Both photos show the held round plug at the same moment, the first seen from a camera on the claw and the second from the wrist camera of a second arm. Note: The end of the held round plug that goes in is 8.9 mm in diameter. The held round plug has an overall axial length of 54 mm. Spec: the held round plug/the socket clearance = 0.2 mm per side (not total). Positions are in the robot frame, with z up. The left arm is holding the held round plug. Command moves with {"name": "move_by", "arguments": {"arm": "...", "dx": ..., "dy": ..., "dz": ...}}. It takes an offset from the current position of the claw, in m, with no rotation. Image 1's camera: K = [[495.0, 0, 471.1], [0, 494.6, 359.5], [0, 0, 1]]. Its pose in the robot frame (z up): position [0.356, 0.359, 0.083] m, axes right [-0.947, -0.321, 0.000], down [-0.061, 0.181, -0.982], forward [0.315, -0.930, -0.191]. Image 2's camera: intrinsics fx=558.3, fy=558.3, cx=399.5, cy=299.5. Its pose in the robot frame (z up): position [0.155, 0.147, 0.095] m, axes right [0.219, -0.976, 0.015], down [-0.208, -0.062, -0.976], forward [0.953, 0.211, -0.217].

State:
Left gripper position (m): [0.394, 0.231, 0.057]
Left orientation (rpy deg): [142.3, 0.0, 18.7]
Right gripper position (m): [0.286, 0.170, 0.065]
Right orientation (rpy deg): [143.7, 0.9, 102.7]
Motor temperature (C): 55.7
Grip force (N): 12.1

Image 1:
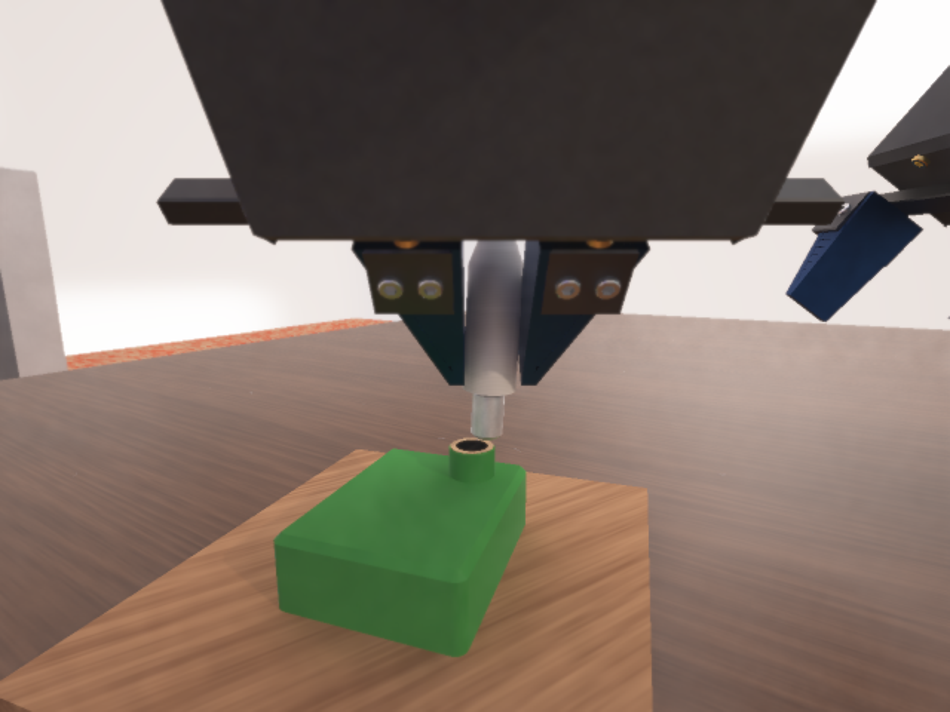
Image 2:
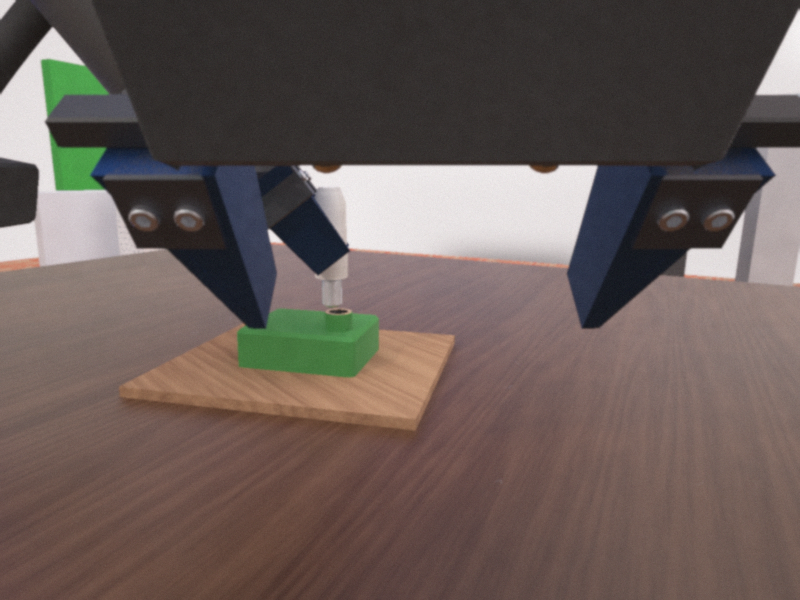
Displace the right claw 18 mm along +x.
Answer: {"name": "move_by", "arguments": {"arm": "right", "dx": 0.018, "dy": 0.000, "dz": 0.000}}
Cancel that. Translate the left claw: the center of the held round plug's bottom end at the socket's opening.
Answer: {"name": "move_by", "arguments": {"arm": "left", "dx": 0.005, "dy": -0.001, "dz": -0.004}}
